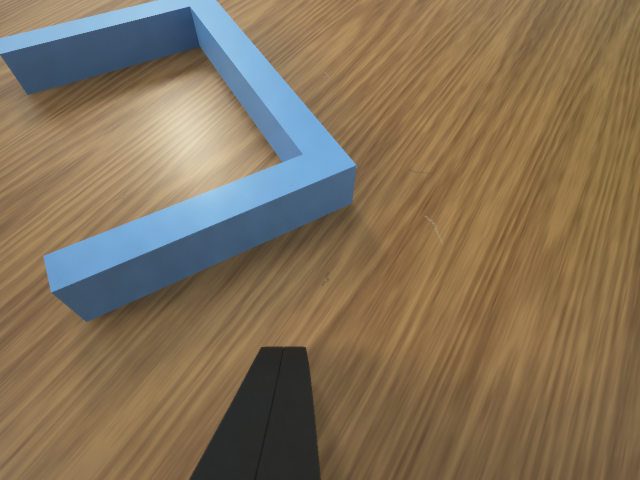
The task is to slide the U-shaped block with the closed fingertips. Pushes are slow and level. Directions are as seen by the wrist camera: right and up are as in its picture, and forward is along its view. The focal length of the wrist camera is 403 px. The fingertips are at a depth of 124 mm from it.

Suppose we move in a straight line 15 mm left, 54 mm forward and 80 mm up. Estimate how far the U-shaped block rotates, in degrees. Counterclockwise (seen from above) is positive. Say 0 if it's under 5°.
8

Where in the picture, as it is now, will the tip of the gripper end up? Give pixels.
(260, 136)

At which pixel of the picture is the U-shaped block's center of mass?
(197, 103)
